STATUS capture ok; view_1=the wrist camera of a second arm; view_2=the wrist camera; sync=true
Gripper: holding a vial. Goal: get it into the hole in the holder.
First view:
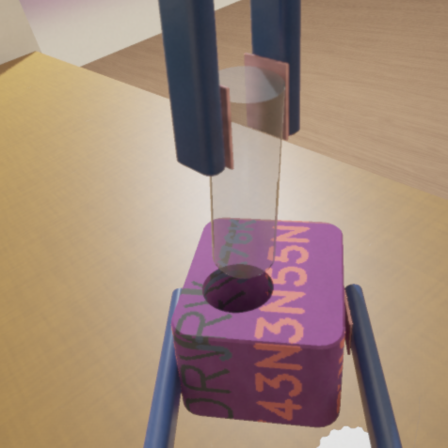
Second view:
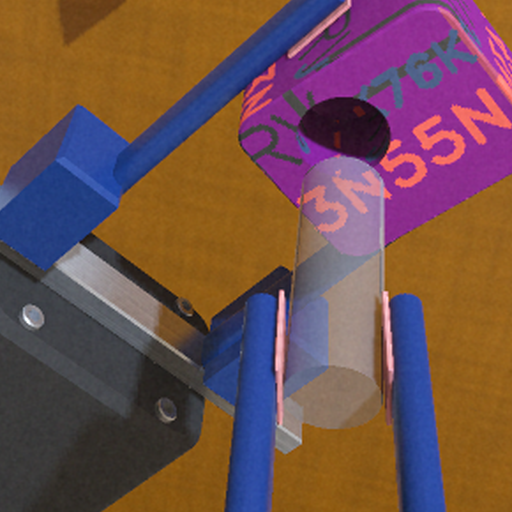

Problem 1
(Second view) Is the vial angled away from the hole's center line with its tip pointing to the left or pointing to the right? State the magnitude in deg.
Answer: Right, 3°

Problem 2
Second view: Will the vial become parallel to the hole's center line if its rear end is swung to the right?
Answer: Yes

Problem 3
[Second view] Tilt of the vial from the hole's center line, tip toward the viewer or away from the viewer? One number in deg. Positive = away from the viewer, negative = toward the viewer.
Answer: -7

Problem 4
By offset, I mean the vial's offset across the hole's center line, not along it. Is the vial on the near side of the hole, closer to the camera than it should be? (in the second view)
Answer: No
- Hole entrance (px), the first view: (237, 287)
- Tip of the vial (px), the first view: (243, 257)
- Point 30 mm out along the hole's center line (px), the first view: (230, 169)
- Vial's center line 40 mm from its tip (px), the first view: (245, 86)
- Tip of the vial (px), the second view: (343, 184)
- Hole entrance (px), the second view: (343, 137)
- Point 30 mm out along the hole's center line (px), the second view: (346, 253)
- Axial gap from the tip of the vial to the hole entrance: 9.8 mm
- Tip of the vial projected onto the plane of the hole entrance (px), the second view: (342, 150)
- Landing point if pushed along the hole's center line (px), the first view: (245, 292)
